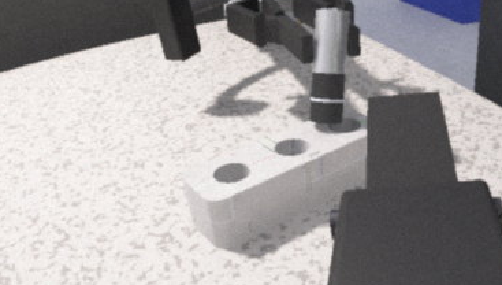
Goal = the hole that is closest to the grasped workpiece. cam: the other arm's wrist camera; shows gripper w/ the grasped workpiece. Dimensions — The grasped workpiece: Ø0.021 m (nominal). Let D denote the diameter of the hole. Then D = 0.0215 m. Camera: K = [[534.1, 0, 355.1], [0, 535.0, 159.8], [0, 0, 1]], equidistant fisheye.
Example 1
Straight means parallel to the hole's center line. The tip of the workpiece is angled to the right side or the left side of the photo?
It is angled to the left side.

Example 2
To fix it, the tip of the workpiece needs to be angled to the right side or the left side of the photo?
It needs to be angled to the right side.

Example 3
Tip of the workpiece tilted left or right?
Left

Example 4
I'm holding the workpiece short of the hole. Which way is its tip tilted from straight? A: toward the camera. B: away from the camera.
A

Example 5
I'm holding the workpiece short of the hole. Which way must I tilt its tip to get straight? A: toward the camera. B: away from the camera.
B

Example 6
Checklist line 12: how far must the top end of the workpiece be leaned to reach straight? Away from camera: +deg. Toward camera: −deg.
-20°

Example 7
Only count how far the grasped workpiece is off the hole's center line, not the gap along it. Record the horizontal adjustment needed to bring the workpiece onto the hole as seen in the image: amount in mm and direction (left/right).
12 mm right
